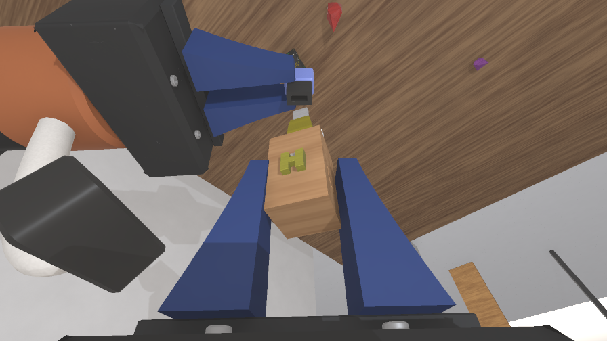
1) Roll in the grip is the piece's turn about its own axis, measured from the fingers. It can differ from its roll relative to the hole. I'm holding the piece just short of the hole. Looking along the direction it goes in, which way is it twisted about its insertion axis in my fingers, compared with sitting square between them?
Counterclockwise

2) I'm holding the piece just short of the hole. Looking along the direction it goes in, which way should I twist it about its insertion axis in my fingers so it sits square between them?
Clockwise

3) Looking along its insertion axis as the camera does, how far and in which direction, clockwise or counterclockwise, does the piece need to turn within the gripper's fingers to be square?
It needs to turn 17° clockwise in the fingers.

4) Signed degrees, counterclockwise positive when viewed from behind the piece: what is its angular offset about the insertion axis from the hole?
+18

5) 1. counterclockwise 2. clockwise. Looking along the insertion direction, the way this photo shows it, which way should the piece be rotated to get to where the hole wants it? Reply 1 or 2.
2

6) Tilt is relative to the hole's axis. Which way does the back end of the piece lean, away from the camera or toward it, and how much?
Toward the camera, 3 degrees.
